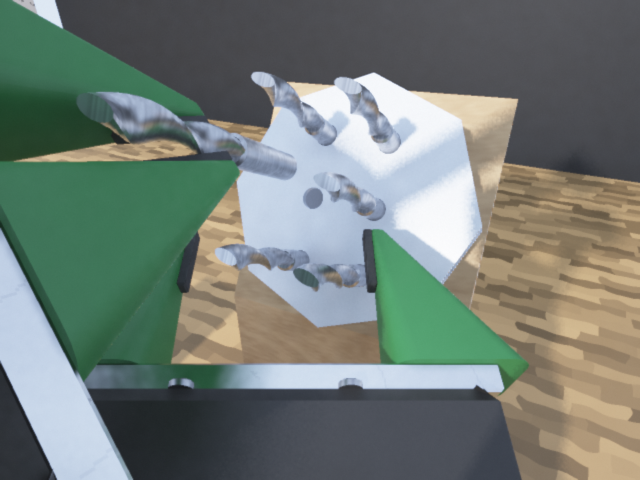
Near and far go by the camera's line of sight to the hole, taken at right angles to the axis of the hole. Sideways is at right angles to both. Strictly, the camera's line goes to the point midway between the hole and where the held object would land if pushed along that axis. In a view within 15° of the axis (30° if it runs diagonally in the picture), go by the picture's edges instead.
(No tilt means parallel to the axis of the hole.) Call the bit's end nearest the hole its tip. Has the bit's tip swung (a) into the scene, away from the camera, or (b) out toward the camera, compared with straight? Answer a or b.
a
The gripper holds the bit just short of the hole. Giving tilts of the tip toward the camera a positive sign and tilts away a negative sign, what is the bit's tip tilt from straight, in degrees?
-3°
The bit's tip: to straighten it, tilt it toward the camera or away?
Toward, by 3°.
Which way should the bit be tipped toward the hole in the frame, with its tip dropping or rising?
dropping
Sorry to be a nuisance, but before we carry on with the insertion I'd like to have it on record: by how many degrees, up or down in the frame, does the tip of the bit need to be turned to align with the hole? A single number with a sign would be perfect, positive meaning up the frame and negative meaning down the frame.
-5°
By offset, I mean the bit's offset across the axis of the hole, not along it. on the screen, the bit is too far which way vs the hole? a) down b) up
b
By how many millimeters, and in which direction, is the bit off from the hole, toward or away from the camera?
4 mm toward the camera
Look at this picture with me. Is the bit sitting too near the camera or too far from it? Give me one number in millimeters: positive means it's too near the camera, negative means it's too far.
+4 mm
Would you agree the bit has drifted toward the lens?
Yes
